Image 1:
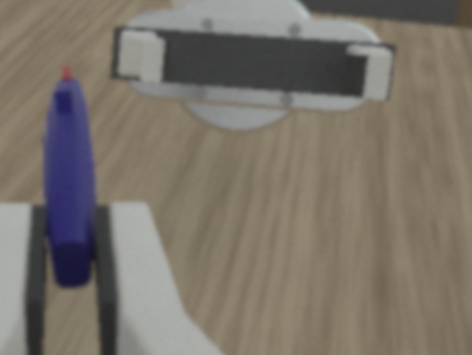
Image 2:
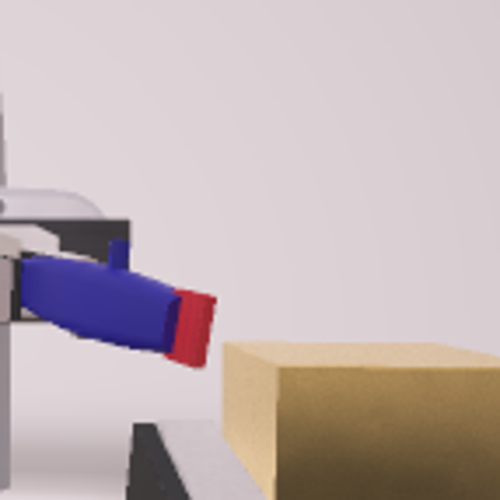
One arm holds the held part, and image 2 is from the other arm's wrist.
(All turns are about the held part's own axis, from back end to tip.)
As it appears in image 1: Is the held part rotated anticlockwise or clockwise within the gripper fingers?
Anticlockwise

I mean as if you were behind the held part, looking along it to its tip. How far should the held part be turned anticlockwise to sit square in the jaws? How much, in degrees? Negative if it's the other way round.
-7

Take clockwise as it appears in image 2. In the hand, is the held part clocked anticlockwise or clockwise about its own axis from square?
Clockwise
